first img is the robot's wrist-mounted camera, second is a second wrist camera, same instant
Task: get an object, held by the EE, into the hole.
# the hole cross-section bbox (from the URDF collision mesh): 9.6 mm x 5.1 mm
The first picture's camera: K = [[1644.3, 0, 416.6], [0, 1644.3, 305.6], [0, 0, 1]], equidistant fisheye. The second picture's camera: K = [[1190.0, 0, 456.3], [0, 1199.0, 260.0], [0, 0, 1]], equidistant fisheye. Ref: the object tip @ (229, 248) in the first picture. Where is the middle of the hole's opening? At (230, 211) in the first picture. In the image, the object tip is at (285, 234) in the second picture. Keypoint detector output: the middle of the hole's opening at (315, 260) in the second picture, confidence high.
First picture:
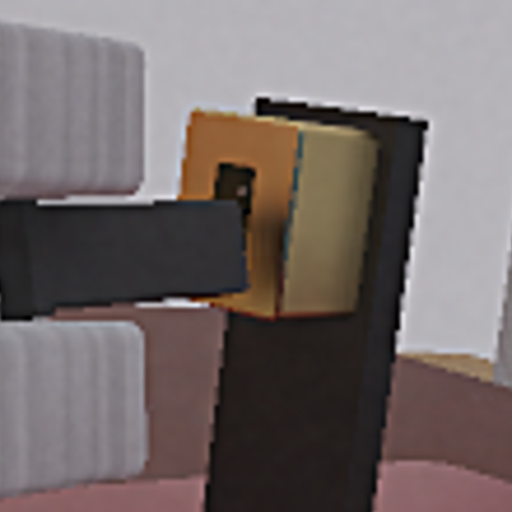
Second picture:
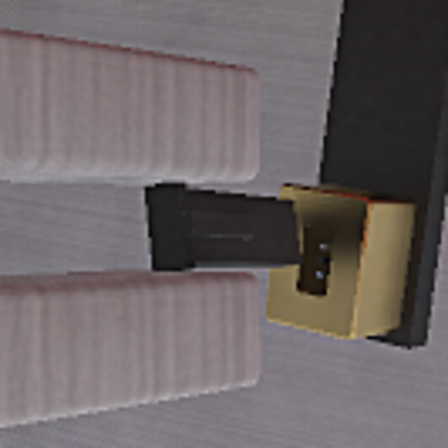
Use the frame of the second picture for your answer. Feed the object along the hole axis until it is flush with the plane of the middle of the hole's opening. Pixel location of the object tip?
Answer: (298, 233)

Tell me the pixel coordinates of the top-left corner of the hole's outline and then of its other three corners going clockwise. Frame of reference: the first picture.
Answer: (217, 161), (256, 167), (243, 263), (205, 255)

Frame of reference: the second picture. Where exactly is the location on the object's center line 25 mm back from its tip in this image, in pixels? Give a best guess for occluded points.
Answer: (178, 227)

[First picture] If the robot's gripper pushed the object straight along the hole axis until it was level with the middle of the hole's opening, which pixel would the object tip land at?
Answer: (251, 248)

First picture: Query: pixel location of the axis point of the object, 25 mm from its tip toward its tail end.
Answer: (35, 258)

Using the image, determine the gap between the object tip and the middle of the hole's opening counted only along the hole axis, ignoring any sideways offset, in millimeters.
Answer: 3.4 mm

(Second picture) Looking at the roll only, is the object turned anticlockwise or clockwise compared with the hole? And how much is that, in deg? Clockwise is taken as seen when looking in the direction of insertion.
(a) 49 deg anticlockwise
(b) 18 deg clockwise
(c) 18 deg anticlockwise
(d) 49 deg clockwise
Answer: c

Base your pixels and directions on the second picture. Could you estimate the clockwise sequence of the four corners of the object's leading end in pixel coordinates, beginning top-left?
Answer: (267, 204), (295, 199), (302, 264), (275, 269)

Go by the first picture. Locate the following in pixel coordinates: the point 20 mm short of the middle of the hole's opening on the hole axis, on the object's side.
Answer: (91, 204)

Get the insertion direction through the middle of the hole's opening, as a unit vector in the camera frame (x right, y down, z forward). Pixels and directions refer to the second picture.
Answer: [0.43, -0.04, 0.90]

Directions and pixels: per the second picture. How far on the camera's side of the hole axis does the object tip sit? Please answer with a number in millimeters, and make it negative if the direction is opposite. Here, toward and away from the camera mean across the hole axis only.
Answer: -2.5

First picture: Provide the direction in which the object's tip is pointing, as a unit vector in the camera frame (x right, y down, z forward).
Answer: [0.59, -0.06, 0.81]

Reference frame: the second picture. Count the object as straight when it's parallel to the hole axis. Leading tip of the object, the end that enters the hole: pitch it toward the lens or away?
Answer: Toward the lens

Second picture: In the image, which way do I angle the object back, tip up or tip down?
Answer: Tip up

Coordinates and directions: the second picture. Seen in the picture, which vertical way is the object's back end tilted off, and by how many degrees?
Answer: Up, 3°

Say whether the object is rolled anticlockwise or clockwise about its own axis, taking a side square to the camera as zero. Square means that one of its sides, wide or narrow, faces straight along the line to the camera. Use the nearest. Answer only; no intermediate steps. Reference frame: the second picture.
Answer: anticlockwise
